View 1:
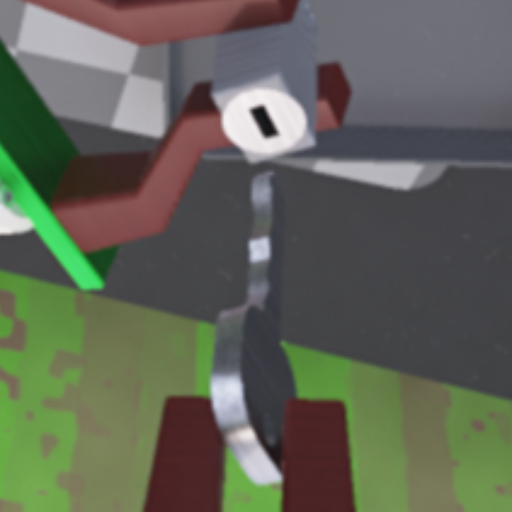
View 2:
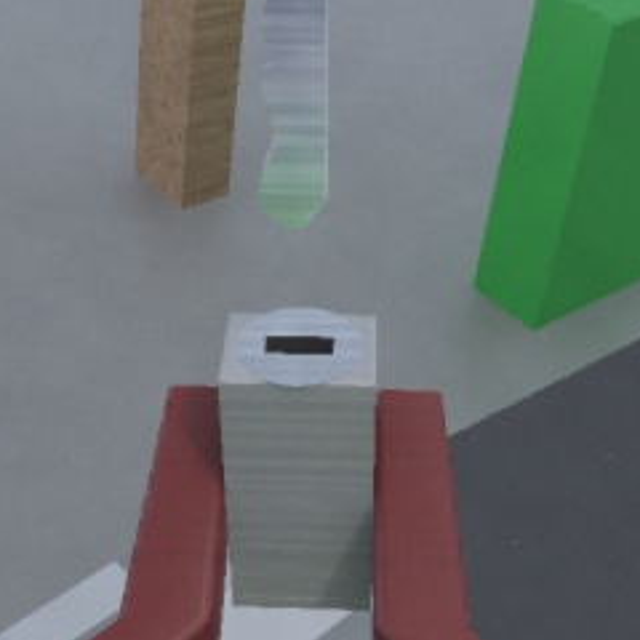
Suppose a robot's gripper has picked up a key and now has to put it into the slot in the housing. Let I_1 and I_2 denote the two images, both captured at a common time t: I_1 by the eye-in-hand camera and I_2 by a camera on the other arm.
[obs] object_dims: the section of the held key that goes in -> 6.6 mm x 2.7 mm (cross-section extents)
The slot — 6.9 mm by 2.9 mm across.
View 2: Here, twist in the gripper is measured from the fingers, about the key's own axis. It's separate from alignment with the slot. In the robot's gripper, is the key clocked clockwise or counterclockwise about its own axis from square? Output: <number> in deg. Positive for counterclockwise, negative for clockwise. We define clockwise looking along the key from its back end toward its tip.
20
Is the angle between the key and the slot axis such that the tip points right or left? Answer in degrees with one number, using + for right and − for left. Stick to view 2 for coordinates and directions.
0
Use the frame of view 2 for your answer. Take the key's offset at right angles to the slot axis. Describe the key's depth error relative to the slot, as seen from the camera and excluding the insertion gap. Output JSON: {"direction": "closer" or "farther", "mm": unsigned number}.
{"direction": "farther", "mm": 2}
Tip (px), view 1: [269, 178]
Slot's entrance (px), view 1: [264, 121]
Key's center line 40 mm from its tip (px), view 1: [257, 401]
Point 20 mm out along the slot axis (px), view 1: [258, 213]
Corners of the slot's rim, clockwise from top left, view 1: [246, 108], [264, 103], [281, 135], [264, 140]
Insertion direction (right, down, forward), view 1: [0.05, -0.74, 0.67]
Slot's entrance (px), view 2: [299, 345]
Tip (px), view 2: [292, 220]
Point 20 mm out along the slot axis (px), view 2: [295, 171]
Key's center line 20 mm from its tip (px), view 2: [288, 24]
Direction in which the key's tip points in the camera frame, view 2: [0.03, 0.82, 0.57]
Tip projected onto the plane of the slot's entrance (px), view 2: [295, 335]
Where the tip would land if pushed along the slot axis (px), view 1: [272, 116]
